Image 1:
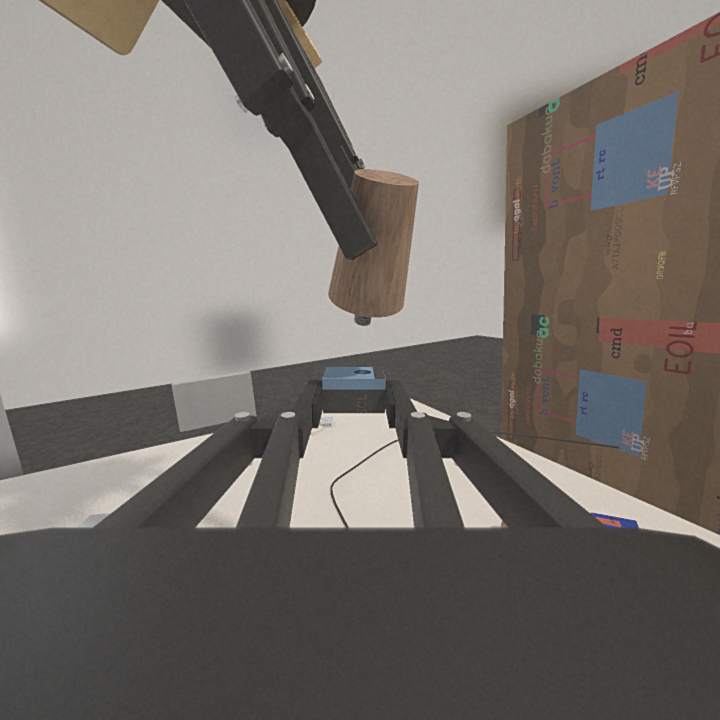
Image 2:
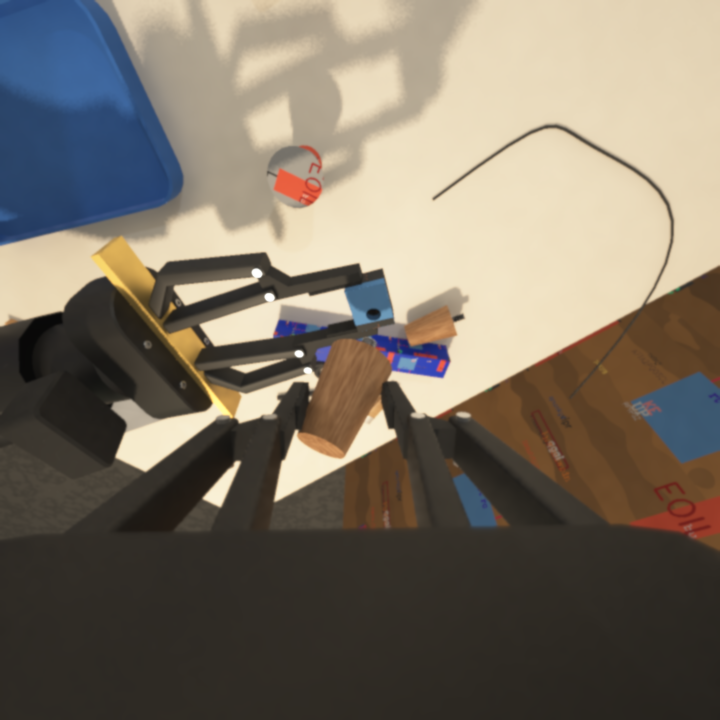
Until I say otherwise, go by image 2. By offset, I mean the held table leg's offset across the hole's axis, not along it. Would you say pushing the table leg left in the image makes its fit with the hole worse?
Yes

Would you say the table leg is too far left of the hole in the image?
Yes

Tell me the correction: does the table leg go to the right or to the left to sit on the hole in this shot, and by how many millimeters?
To the right, 2.6 millimeters

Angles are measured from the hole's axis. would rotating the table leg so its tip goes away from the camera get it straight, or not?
yes

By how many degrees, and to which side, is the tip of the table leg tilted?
22° to the right

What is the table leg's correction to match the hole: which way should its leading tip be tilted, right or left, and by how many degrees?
Left, 22 degrees
